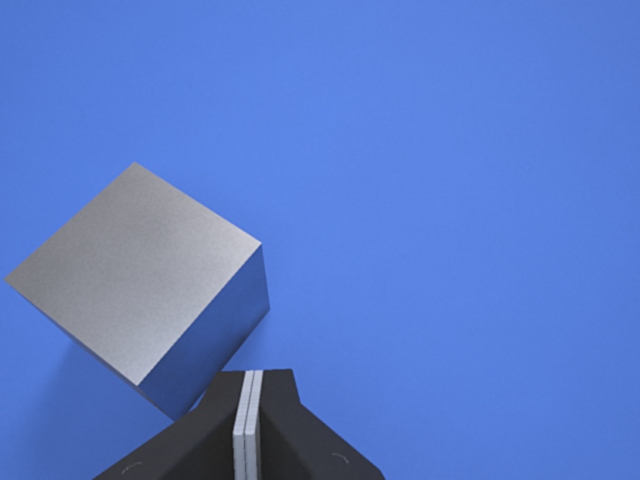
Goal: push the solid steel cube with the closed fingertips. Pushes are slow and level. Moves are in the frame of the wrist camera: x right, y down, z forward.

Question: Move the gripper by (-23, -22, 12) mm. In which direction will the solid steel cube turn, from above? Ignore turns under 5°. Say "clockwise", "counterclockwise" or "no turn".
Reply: no turn
